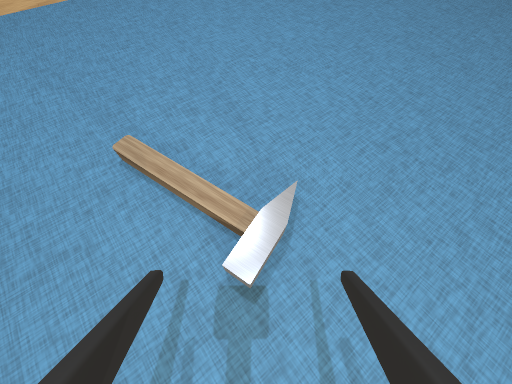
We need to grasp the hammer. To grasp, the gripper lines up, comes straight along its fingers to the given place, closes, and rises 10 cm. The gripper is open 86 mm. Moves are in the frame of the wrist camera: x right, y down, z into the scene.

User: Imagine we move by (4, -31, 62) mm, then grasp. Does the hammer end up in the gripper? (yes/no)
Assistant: no

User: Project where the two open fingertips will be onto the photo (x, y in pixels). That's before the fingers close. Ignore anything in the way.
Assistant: (202, 204) and (313, 204)

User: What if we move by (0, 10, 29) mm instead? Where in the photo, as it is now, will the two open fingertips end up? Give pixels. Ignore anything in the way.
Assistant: (183, 273) and (322, 274)

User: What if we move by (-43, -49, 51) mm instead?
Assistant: (133, 179) and (253, 180)
